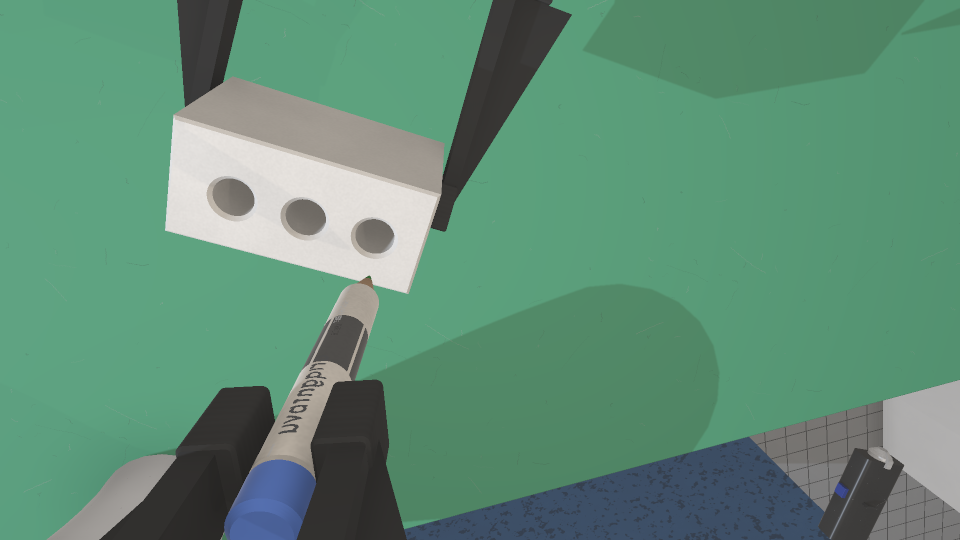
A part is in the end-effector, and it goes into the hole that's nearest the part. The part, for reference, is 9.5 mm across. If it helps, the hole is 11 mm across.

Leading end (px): (369, 277)
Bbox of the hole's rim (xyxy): [354, 220, 393, 255]
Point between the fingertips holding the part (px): (306, 418)
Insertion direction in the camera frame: [-0.03, -0.51, 0.86]

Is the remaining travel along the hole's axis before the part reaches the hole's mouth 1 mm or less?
No
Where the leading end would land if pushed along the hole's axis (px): (374, 257)

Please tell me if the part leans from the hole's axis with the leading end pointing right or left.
Right

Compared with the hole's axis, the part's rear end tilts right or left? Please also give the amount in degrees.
3° left

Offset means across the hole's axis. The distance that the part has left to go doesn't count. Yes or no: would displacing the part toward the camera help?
Yes

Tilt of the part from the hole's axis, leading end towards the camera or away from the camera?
Away

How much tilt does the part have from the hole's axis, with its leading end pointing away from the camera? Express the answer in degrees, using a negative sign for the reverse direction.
11
